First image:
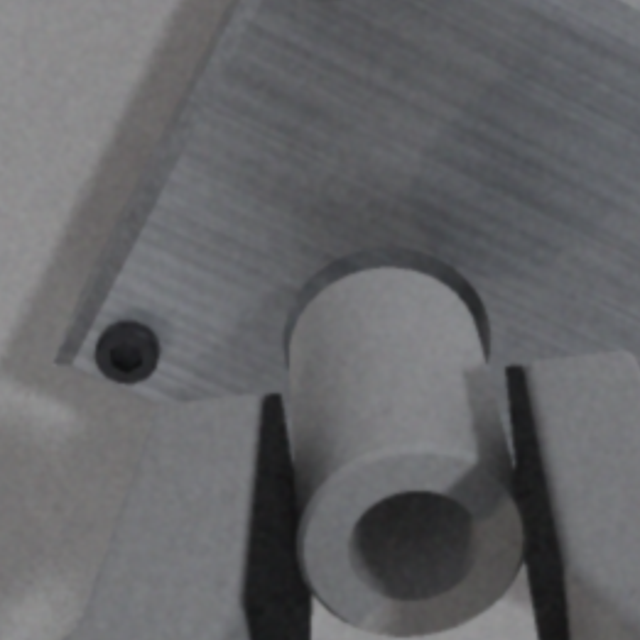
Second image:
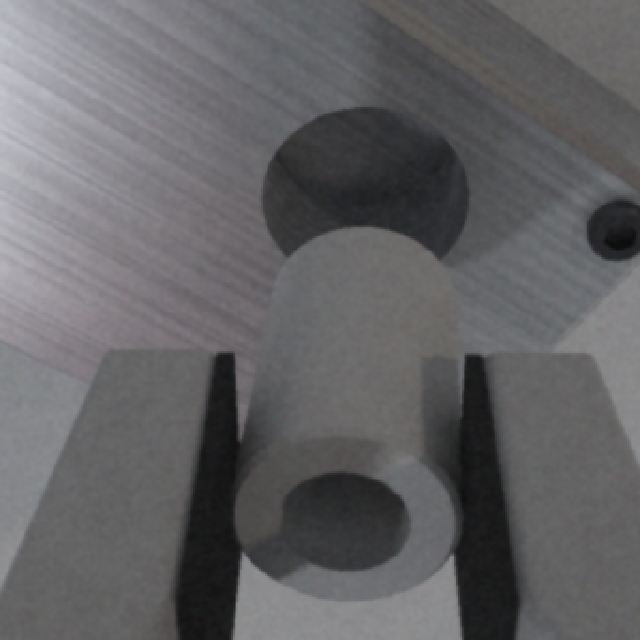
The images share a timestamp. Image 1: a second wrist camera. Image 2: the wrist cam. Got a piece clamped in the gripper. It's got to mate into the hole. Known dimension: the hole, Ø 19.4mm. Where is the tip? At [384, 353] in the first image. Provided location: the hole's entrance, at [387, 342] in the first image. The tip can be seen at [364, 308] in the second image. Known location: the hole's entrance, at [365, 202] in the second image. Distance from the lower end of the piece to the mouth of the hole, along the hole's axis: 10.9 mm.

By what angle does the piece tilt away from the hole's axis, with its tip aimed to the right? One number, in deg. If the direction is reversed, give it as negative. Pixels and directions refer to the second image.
3

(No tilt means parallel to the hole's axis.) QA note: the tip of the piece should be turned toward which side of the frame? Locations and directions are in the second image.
Left

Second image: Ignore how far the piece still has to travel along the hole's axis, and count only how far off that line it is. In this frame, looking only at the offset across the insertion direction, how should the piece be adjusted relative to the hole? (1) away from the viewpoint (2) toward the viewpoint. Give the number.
2

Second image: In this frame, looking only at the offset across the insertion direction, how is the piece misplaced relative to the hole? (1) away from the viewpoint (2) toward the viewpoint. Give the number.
1

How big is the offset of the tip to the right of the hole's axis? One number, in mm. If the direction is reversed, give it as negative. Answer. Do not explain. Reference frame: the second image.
0

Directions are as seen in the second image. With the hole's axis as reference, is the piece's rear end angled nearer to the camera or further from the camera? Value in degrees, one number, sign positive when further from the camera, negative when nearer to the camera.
-2

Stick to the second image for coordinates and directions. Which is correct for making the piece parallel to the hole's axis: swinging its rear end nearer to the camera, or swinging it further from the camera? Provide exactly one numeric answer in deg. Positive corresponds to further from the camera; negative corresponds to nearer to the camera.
2
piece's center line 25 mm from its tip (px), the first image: [410, 523]
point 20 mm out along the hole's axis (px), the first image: [391, 453]
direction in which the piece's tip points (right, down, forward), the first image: [-0.10, -0.37, 0.92]
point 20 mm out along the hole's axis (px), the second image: [366, 328]
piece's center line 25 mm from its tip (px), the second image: [346, 497]
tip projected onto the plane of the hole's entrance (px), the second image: [363, 243]
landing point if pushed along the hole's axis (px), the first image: [382, 299]
